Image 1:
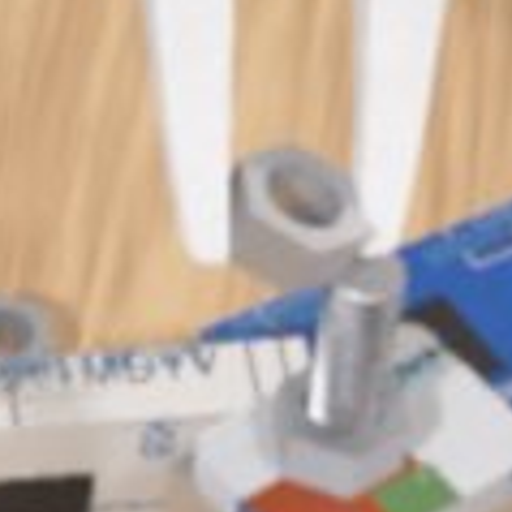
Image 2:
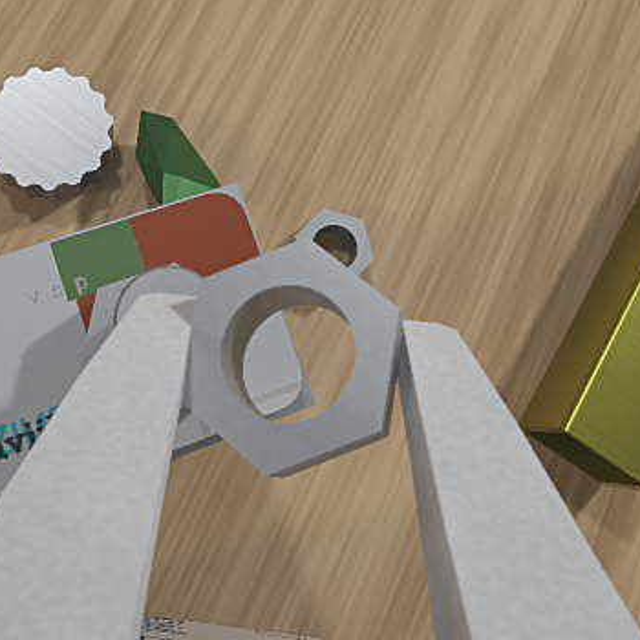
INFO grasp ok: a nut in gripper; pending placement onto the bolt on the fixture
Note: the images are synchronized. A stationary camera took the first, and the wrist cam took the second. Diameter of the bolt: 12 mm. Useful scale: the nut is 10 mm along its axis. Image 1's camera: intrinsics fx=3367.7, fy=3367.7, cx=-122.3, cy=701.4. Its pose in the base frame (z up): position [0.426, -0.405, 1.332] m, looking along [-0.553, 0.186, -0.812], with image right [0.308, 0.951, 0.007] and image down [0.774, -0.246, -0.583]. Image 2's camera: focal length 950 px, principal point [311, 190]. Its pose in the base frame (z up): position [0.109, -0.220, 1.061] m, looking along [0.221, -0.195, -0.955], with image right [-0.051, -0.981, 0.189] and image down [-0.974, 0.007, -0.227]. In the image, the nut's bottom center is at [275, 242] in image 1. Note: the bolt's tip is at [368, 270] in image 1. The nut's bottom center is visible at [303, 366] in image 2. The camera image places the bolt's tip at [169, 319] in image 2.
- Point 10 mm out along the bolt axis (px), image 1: [377, 224]
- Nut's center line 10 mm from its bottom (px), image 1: [304, 197]
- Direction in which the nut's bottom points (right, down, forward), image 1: [-0.34, 0.56, 0.76]
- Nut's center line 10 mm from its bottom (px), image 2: [287, 352]
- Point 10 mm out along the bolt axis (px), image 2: [173, 309]
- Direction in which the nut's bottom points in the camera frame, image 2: [0.14, 0.30, 0.94]
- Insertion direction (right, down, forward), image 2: [-0.19, 0.23, 0.96]
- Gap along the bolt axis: 4.6 mm
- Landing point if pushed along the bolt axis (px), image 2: [295, 368]
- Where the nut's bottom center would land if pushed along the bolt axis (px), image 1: [271, 263]
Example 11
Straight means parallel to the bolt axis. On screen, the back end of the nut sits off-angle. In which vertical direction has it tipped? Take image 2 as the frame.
Up
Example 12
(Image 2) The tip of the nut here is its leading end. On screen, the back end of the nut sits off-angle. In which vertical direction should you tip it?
Down
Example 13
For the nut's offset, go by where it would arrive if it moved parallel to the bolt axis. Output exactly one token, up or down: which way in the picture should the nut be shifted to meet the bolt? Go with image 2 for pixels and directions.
up
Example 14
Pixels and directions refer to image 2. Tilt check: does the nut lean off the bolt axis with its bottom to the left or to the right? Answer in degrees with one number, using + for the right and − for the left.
19
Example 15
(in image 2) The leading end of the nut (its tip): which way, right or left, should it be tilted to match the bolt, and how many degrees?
Left, 19°
